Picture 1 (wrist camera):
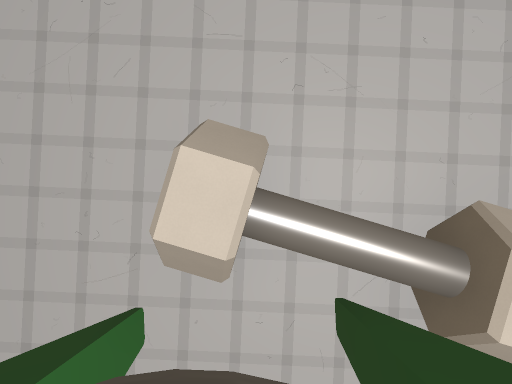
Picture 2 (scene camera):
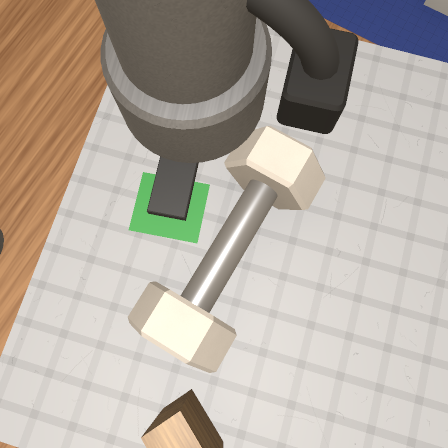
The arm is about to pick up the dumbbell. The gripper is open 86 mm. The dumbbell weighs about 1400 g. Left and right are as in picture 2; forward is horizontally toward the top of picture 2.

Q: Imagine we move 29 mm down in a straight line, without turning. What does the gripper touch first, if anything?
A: Nothing
